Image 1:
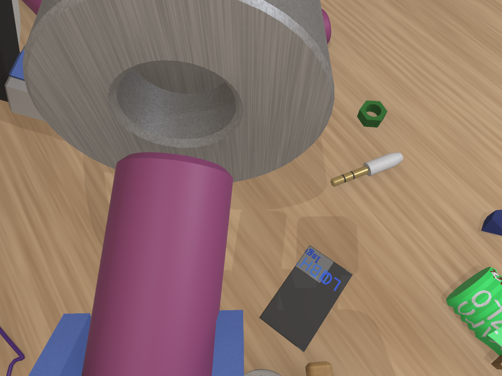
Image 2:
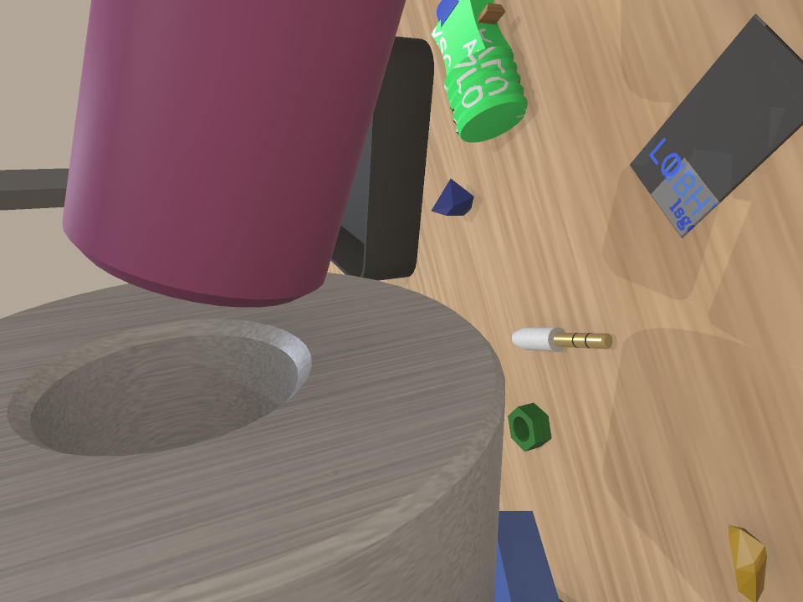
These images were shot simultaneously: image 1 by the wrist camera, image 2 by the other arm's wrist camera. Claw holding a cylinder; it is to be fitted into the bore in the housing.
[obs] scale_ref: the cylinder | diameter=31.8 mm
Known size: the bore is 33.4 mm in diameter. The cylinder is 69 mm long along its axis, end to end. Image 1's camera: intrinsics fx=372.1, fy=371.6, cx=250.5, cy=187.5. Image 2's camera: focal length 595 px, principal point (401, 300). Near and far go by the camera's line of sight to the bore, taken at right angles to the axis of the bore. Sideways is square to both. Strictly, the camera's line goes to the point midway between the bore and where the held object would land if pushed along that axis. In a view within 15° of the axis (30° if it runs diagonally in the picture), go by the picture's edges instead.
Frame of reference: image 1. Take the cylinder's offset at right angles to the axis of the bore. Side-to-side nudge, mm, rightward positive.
-1 mm
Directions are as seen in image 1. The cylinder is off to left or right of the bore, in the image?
Right
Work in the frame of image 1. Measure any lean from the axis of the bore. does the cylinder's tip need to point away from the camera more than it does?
yes
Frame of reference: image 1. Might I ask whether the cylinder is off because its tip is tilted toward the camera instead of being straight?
Yes
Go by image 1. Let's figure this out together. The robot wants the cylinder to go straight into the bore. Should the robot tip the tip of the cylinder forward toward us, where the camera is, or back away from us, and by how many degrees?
Back away from us, 18 degrees.
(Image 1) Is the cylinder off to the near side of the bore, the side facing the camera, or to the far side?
far
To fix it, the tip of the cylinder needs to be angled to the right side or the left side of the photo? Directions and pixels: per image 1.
It needs to be angled to the left side.
